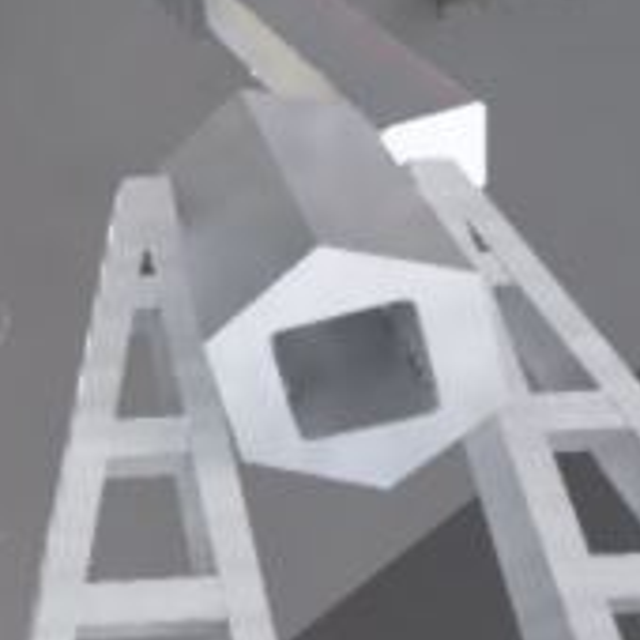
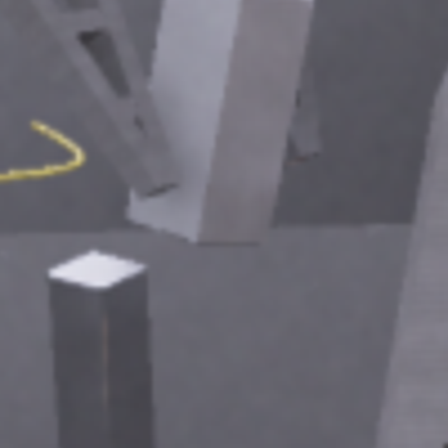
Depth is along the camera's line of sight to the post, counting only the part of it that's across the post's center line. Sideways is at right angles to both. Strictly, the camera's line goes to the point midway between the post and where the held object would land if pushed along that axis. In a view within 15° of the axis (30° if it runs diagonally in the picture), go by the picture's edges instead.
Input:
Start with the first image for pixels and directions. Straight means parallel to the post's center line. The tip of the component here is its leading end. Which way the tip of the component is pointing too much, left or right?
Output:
It points too much to the right.
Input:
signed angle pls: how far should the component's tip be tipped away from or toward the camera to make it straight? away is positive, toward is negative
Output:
-12°
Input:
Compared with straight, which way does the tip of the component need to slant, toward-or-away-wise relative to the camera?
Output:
Toward the camera
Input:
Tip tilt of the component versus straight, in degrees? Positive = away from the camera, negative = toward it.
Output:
+12°
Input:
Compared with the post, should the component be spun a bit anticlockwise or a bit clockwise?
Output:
clockwise
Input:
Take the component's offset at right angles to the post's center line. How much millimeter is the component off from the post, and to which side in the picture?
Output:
12 mm to the left
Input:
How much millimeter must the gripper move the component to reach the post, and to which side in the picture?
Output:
12 mm to the right
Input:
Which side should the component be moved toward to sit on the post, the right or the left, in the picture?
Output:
right
